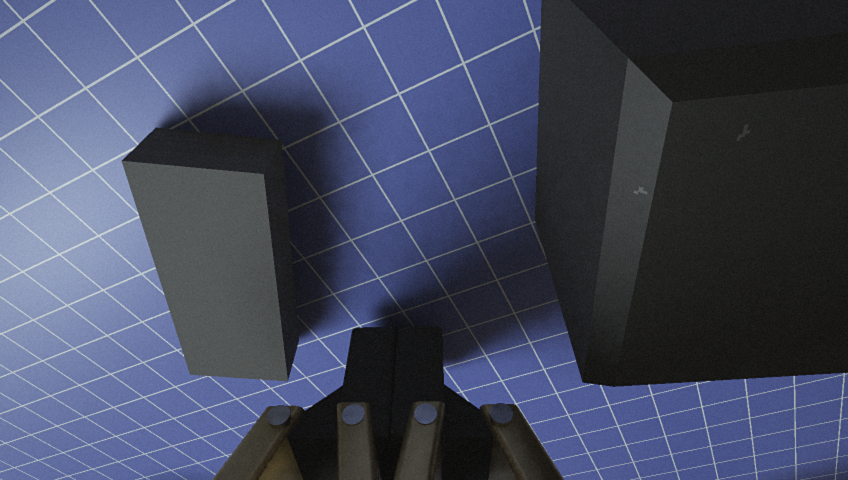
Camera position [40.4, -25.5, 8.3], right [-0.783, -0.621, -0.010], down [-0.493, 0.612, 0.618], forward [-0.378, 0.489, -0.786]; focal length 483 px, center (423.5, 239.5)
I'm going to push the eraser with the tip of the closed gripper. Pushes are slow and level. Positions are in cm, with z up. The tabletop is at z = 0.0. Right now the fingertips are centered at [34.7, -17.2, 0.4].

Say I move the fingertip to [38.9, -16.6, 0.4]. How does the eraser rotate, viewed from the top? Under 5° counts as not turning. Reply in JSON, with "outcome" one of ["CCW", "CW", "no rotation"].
{"outcome": "CW"}
